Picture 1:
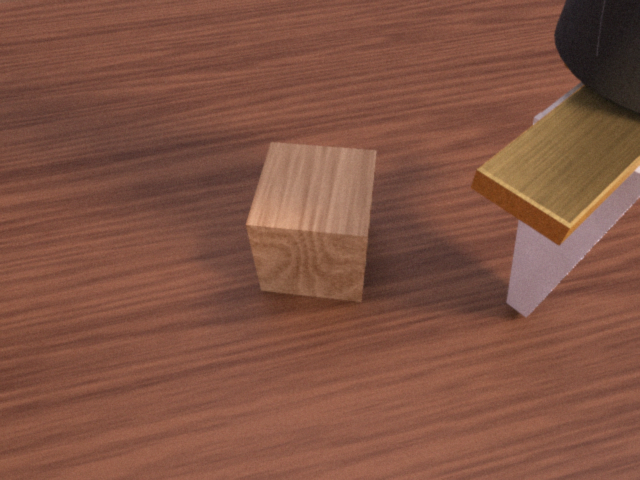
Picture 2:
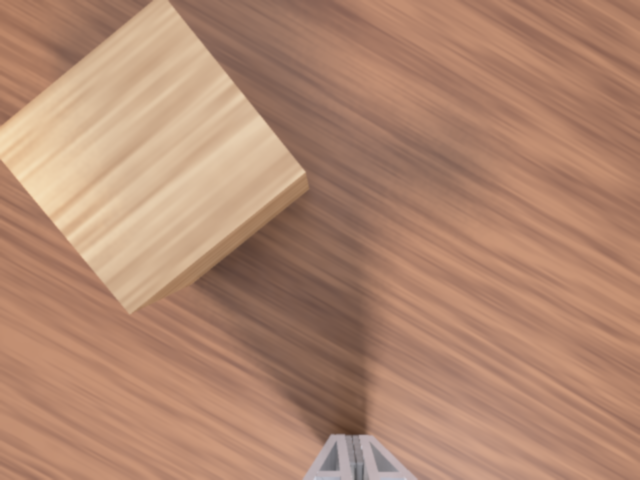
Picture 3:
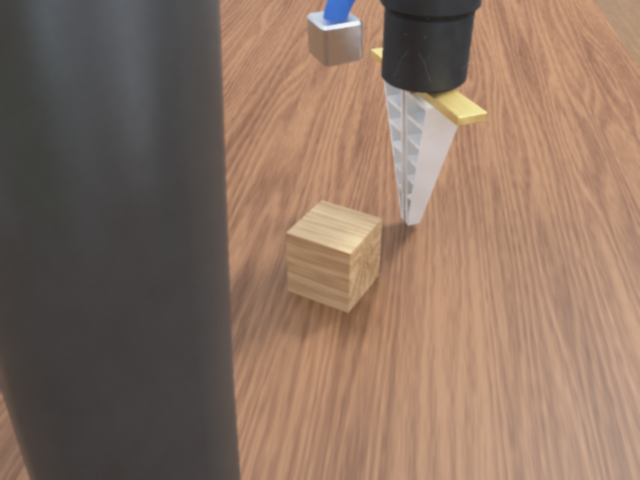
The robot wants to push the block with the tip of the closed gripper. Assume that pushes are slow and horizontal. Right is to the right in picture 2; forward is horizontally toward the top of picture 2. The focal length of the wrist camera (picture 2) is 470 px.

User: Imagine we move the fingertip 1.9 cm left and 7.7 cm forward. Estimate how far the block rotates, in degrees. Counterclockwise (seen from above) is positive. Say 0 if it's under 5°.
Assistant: 27
